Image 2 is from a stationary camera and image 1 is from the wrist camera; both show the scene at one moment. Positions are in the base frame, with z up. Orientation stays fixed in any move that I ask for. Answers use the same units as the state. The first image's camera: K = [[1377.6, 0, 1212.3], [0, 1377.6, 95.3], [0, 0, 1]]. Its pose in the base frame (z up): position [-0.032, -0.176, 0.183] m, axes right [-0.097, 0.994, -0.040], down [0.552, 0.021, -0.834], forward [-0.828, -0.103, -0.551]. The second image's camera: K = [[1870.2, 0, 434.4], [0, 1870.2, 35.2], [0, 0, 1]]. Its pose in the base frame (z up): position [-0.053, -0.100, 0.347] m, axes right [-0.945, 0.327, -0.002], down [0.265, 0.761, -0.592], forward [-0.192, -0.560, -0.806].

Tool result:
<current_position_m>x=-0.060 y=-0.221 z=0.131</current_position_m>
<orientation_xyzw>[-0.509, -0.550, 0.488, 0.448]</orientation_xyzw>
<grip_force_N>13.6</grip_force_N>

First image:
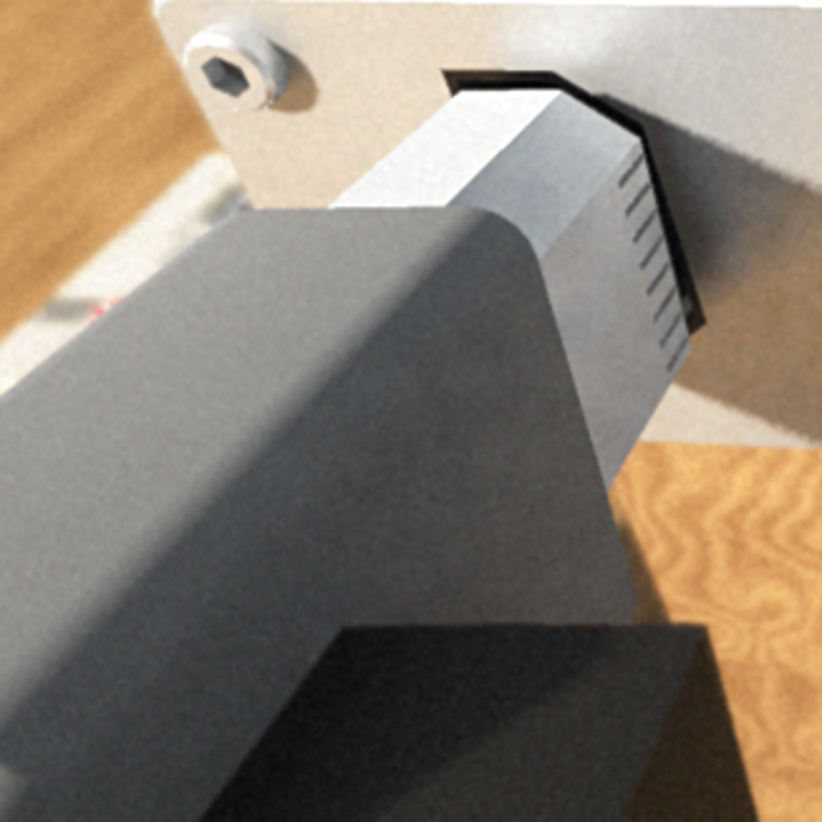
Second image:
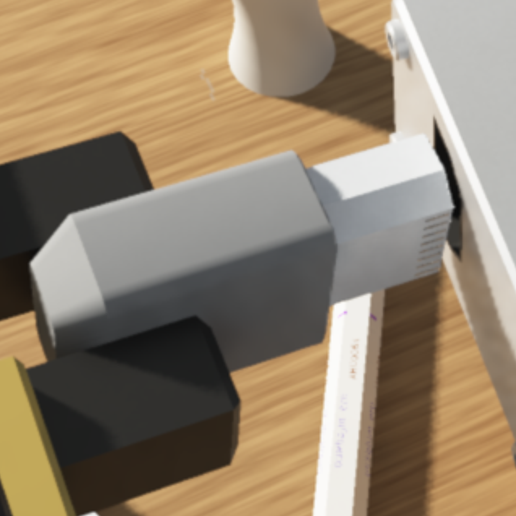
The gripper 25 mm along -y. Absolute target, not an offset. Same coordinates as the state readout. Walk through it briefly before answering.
Now at x=-0.060 y=-0.221 z=0.131
Move by x=0.000 y=-0.025 z=0.000
x: -0.060 + 0.000 = -0.060
y: -0.221 - 0.025 = -0.246
z: 0.131 + 0.000 = 0.131
Answer: x=-0.060 y=-0.246 z=0.131
